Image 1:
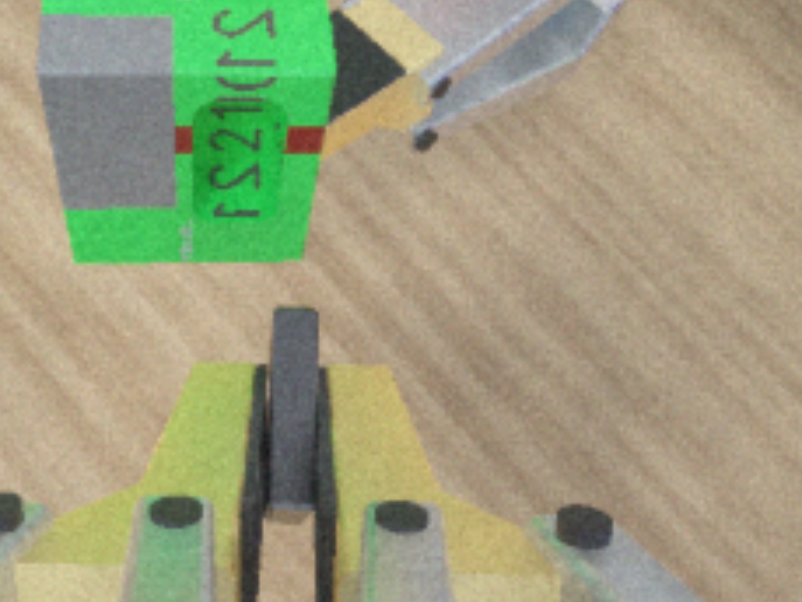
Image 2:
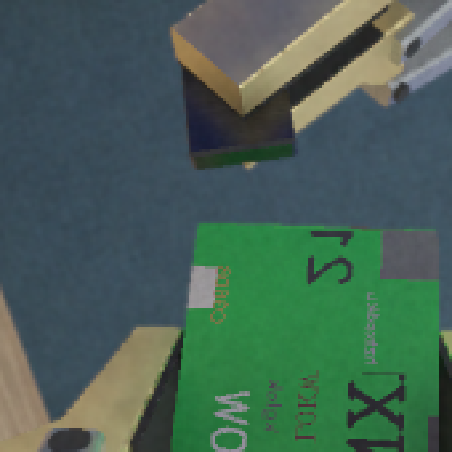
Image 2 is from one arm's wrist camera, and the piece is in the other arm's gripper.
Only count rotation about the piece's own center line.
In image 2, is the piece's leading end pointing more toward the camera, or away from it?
Toward
